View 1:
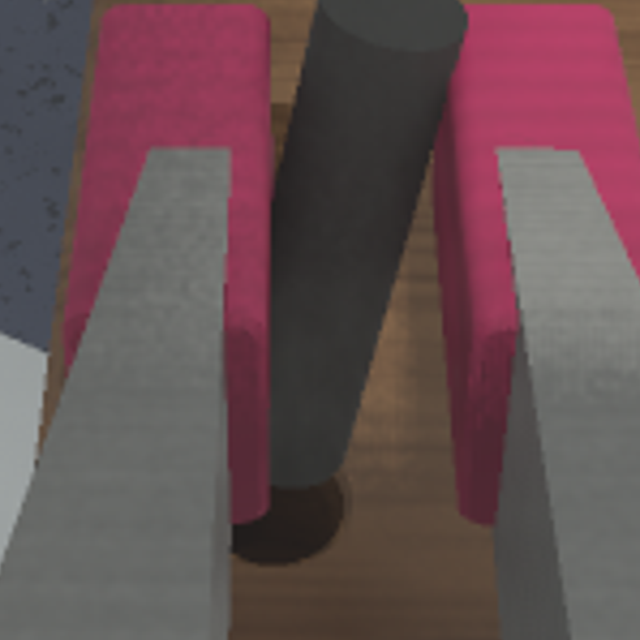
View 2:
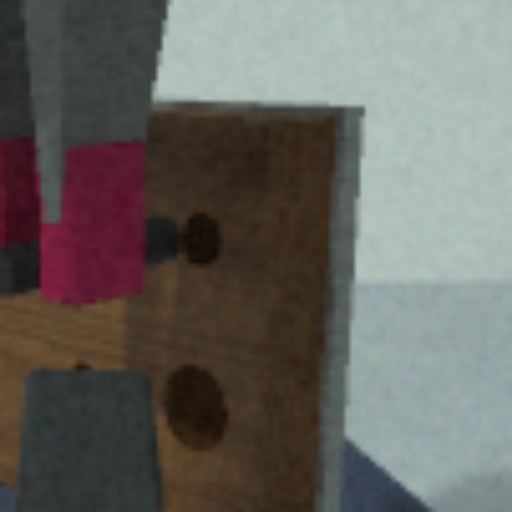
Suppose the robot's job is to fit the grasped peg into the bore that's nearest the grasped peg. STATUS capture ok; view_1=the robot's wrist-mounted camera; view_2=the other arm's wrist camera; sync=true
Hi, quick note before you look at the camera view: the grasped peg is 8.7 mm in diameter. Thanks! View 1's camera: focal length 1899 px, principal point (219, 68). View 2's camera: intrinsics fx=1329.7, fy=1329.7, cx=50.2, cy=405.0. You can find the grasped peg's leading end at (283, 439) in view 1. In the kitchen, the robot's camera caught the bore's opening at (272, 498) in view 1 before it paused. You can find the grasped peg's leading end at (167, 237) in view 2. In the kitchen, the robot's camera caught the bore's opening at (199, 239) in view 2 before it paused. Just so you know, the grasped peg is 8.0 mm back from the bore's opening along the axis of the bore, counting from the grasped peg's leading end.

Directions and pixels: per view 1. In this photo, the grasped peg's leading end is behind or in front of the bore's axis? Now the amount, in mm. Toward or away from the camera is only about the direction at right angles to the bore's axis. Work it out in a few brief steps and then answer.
View 1: tip at (283, 439), bore at (272, 498)
View 2: tip at (167, 237), bore at (199, 239)
Let g be the gap along the axis, d the offset away from view 1's camera, and s the offset to the right in view 1
s ≈ 0.6 mm
In view 1 it looks 4.0 mm out along the axis: 0.59 g + 0.81 d = 4.0
In view 2 it looks -1.0 mm across the axis (down is positive): 0.98 d - 0.2 s = -1.0
Solving: g = 8.0 mm, d = -0.9 mm
Answer: In front, 0.9 mm
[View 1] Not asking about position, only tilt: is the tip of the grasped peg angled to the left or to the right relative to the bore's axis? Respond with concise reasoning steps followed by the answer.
Tip at (283, 439)
30 mm back along its center line: (374, 82)
If it were straight, that would be at (292, 111)
The difference has a component of 82.8 px to the right
At about 17.27 px/mm, that's 82.8 / 17.27 = 4.8 mm
Its rear end leans asin(4.8 / 30) = 9° that way, so its tip points to the left
Answer: Left
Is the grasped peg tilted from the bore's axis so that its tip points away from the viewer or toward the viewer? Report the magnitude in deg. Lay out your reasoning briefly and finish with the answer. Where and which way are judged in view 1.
Tip at (283, 439)
30 mm back along its center line: (374, 82)
If it were straight, that would be at (292, 111)
The difference has a component of 37.8 px away from the viewer
At about 11.51 px/mm, that's 37.8 / 11.51 = 3.3 mm
Its rear end leans asin(3.3 / 30) = 6° that way, so its tip points toward the viewer
Answer: Toward, 6°
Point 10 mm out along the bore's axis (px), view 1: (274, 408)
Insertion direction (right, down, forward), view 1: [0.01, 0.75, 0.66]
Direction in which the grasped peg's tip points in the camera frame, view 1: [-0.16, 0.81, 0.57]
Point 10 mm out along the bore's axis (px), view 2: (161, 244)
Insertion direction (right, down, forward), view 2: [0.77, -0.16, 0.62]
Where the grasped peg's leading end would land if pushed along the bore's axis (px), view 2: (197, 234)
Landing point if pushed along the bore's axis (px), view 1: (281, 510)
